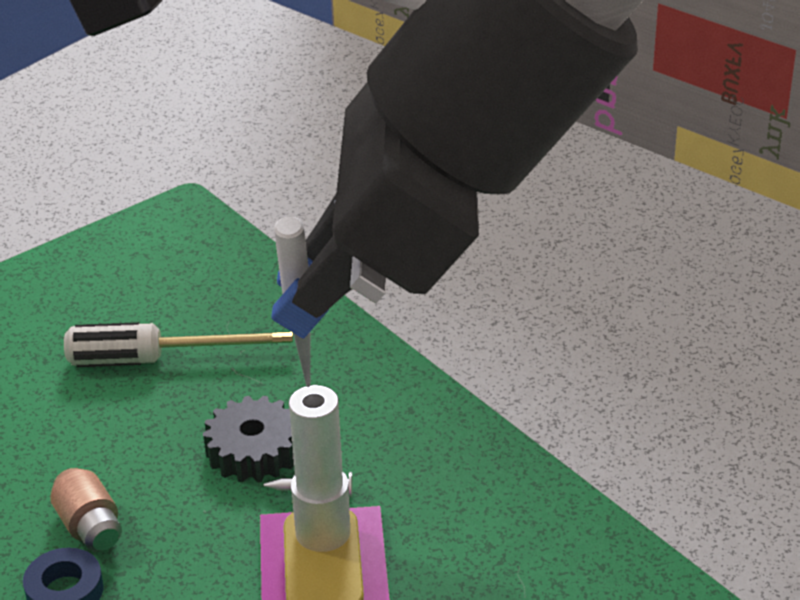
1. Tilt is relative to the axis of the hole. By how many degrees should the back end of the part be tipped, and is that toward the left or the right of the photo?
2°, toward the right.

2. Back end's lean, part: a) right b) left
b

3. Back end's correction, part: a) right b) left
a

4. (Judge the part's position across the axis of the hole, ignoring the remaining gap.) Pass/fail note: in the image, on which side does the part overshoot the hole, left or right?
Left

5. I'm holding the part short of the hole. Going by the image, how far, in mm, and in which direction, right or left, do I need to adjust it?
2 mm, right

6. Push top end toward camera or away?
away

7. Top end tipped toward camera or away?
toward

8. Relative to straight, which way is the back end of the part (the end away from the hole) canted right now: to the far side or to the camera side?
Camera side
